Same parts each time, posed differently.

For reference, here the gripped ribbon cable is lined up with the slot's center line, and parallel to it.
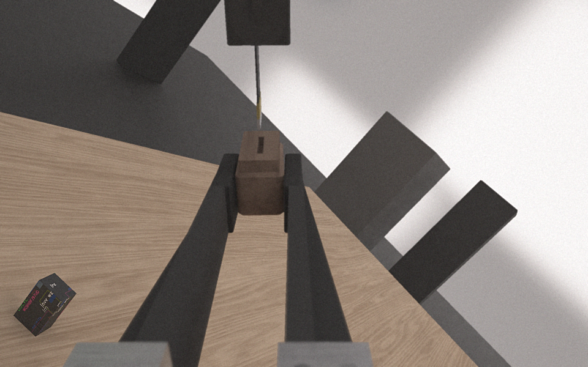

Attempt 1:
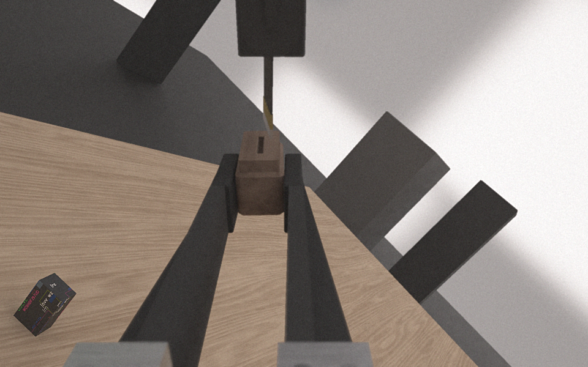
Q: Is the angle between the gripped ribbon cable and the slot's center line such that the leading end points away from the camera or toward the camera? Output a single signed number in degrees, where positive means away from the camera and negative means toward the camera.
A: 8.7

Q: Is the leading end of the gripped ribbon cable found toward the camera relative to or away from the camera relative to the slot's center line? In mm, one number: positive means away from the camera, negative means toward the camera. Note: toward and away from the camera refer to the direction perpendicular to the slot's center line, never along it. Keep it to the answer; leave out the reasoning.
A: -3

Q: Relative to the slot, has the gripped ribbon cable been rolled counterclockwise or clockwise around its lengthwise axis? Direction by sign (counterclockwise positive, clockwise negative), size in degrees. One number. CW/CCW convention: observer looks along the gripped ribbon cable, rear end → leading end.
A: 10.2

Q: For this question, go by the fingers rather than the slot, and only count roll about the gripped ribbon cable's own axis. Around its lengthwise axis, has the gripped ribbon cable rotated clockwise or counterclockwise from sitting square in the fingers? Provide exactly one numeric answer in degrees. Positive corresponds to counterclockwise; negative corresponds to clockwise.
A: 10.9
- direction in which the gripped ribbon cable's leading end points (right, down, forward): [-0.04, 0.81, 0.59]
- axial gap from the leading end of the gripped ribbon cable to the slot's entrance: 8 mm

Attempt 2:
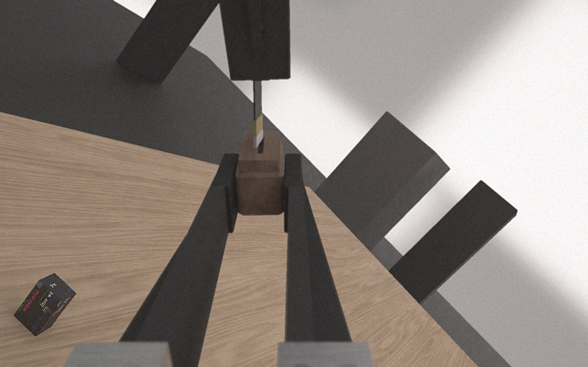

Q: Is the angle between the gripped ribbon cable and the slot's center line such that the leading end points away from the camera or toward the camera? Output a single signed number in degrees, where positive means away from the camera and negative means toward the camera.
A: -8.7

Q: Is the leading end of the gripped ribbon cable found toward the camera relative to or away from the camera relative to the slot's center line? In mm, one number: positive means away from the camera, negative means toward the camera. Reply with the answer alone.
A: -6

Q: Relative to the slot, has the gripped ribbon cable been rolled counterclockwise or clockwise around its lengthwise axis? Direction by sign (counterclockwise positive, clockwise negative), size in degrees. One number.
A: -6.1

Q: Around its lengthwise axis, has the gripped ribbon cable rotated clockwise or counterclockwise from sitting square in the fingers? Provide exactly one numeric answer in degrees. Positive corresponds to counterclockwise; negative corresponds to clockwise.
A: -6.9
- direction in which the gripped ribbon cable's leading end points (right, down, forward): [-0.01, 0.95, 0.32]
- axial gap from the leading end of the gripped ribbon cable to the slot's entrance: 3 mm

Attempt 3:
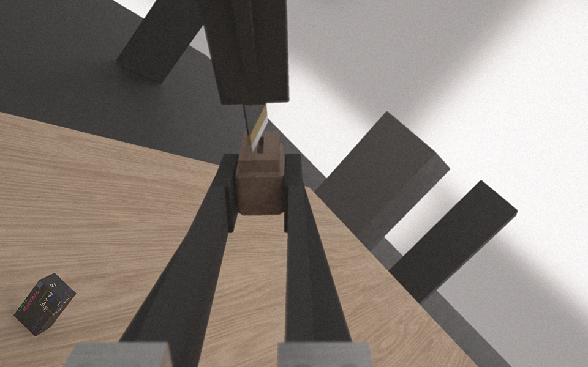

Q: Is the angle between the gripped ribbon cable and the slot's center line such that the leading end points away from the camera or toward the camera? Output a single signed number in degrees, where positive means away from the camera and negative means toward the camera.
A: 28.9

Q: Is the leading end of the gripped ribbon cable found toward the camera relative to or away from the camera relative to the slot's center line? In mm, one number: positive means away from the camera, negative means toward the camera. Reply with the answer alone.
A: -7

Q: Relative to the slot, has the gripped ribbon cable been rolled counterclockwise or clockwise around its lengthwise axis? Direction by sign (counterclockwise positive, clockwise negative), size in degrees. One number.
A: -20.8

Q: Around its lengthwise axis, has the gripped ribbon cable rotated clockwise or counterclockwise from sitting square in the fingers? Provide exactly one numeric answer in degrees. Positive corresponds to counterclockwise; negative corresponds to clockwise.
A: -20.8
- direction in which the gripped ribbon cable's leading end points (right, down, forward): [0.01, 0.55, 0.84]
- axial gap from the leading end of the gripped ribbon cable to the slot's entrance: 6 mm
